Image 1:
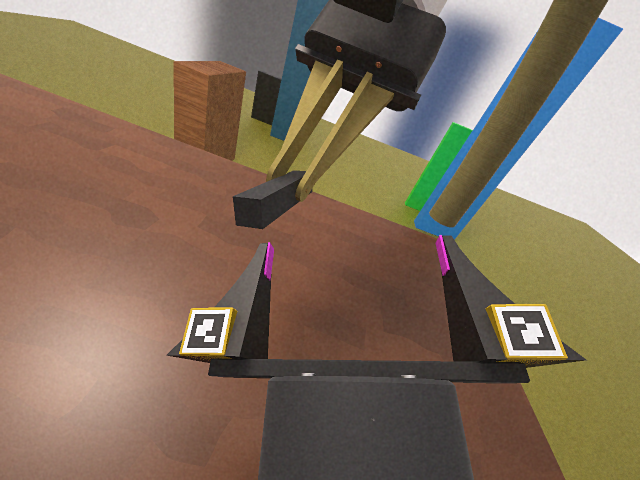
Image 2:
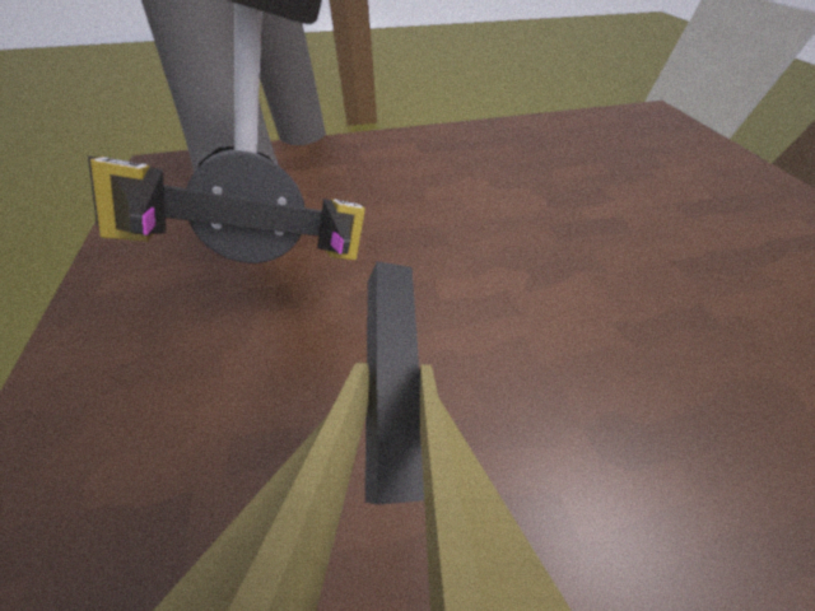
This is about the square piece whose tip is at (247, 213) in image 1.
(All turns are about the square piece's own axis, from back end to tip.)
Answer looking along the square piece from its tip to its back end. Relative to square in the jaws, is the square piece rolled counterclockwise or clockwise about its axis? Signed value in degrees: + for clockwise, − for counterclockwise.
-20
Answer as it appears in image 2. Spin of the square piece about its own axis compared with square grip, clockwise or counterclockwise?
clockwise
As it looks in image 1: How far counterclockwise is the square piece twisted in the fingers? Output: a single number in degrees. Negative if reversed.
20
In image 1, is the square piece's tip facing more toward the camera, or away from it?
toward
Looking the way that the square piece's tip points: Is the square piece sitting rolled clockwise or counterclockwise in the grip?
clockwise
